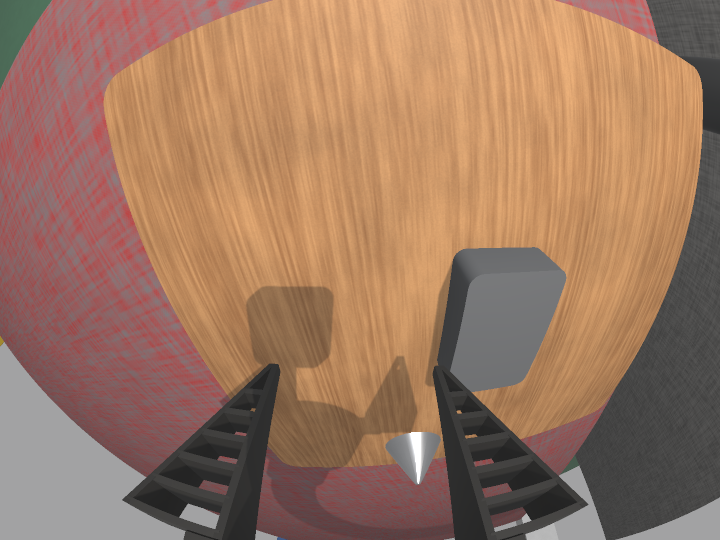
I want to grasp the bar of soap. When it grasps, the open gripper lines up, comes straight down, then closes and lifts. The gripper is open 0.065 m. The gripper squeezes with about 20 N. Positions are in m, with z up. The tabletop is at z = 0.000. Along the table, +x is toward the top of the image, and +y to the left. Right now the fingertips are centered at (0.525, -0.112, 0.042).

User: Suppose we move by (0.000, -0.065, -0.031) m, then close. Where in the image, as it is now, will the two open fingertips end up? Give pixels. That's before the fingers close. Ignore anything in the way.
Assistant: (422, 321) and (530, 317)

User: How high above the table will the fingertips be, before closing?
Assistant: 0.011 m

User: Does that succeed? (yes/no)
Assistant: no

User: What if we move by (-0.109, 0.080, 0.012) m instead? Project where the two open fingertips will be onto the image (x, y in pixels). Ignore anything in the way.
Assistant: (206, 462) and (289, 477)

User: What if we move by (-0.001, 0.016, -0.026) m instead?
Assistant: (259, 327) and (390, 331)
